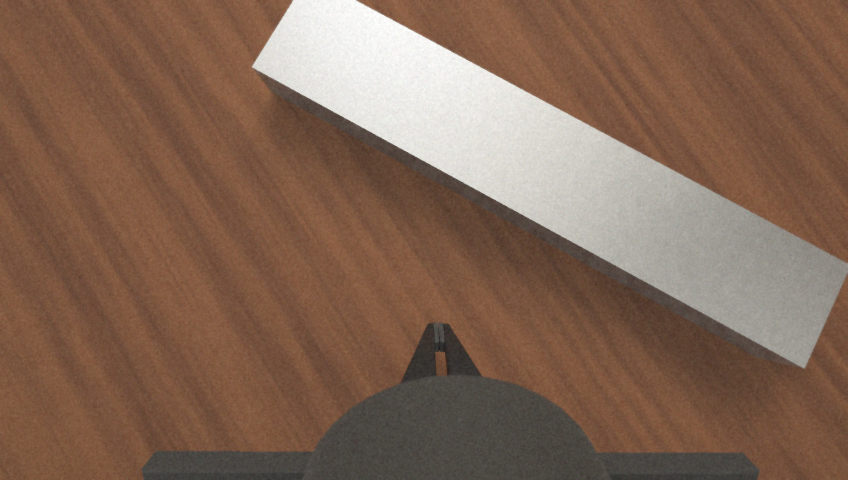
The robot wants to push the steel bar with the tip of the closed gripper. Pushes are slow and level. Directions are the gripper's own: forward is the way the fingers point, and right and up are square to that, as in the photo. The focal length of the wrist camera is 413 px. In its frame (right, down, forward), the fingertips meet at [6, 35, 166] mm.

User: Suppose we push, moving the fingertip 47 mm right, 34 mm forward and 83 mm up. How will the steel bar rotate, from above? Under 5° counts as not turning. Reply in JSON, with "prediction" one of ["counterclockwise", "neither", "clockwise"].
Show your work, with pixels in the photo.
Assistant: The push goes from [437, 327] to [549, 112].
In the photo, it goes mostly up.
The center of mass is at [539, 172].
The push's line passes left of the center of mass.
Pushing up, left of the center of mass, turns it clockwise.
Answer: {"prediction": "clockwise"}
